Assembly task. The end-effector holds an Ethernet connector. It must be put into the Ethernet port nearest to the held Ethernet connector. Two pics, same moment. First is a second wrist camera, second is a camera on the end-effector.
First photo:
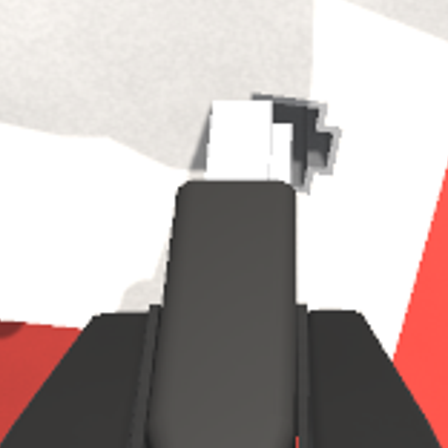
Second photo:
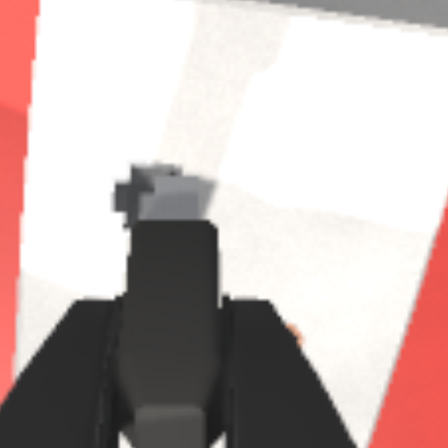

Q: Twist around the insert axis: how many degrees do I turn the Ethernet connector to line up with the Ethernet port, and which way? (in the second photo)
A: 9°, clockwise
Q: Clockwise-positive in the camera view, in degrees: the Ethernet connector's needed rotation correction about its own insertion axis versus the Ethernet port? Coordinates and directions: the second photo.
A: 9°
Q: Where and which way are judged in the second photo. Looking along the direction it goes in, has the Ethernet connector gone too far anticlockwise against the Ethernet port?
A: Yes
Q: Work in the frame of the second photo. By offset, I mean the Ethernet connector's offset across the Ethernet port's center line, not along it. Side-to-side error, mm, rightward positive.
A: 4.4 mm
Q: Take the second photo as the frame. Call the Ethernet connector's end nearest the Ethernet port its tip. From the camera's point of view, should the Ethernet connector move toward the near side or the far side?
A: Toward the near side.
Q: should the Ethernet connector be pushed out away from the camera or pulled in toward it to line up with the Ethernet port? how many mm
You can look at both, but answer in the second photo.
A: pulled in toward the camera, 0.7 mm
